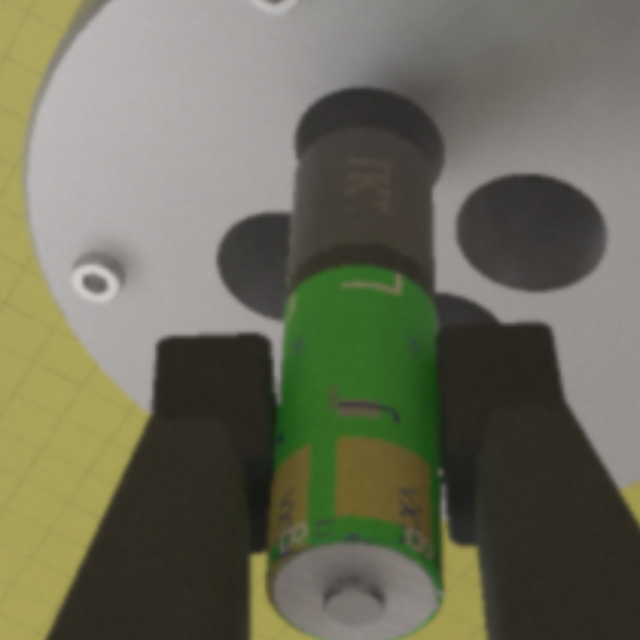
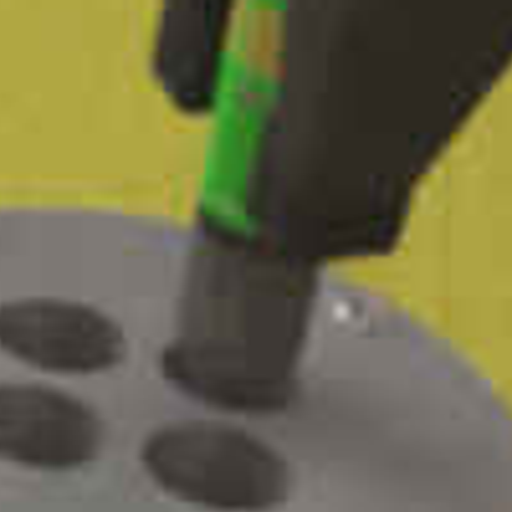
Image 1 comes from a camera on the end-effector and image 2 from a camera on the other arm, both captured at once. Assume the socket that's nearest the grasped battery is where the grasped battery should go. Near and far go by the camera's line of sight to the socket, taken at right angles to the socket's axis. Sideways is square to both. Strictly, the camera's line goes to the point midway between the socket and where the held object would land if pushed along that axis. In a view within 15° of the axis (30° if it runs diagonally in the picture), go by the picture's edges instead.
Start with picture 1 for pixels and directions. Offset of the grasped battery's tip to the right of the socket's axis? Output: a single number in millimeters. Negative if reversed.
0
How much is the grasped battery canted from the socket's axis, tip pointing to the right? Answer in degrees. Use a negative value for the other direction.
-7
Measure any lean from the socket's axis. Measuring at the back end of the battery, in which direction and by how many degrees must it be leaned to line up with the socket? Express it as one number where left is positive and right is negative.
+7°
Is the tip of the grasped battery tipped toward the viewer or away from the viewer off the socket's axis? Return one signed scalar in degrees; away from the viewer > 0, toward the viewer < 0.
-3
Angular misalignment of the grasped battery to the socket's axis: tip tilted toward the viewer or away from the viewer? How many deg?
Toward, 3°
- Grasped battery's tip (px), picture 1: x=363, y=178
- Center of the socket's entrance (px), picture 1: x=369, y=150
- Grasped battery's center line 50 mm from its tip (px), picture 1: x=354, y=595
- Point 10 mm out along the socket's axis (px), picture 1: x=356, y=208
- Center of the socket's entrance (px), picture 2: x=231, y=372
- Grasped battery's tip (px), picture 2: x=236, y=339
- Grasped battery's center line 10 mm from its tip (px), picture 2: x=251, y=271
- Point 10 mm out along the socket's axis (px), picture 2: x=247, y=299
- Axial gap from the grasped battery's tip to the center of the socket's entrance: 5 mm
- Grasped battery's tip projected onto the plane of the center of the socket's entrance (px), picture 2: x=229, y=372
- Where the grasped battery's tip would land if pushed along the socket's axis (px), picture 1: x=369, y=152
